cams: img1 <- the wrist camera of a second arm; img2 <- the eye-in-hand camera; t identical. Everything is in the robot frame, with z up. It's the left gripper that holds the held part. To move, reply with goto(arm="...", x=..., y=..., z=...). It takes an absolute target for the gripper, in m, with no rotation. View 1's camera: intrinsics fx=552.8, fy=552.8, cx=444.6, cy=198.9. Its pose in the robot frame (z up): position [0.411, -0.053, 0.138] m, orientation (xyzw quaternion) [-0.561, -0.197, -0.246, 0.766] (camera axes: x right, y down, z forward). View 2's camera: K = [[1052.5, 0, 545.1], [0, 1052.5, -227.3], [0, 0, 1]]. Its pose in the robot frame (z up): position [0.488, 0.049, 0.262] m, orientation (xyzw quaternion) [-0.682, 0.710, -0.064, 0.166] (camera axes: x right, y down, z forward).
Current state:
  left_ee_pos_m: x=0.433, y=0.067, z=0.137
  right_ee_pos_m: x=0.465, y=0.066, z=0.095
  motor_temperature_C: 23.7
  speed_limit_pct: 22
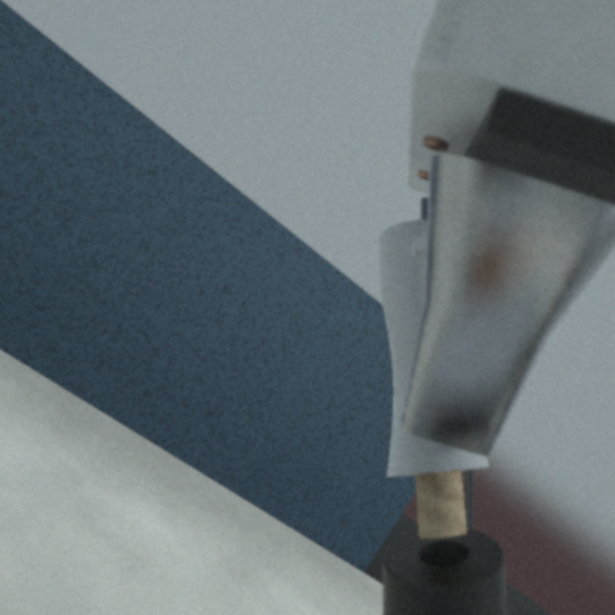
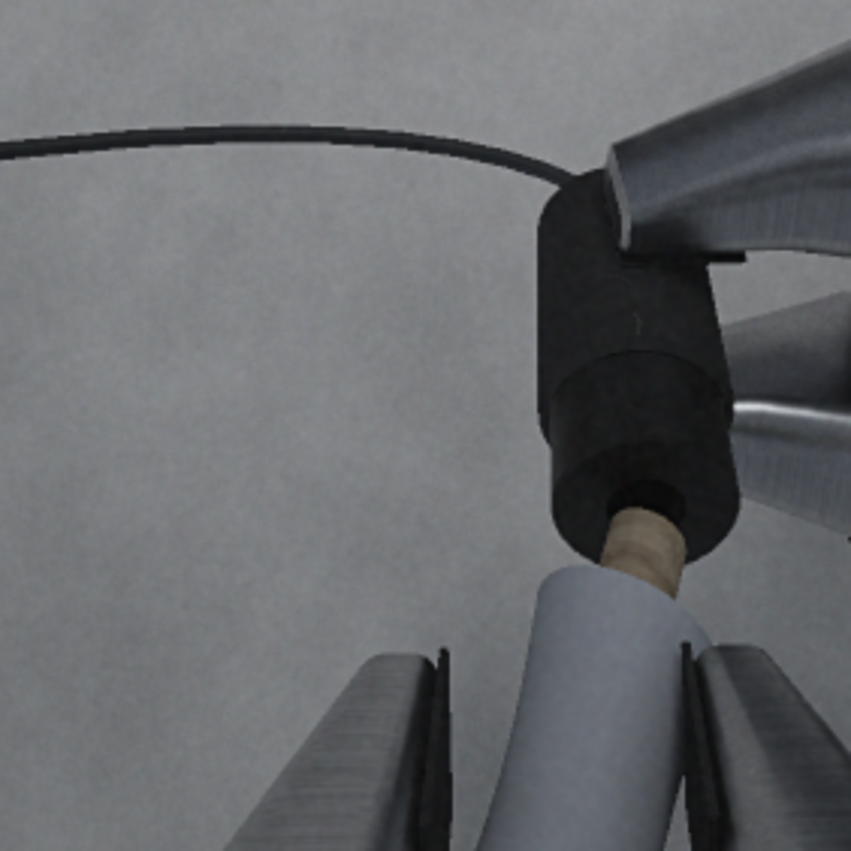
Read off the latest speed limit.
22%
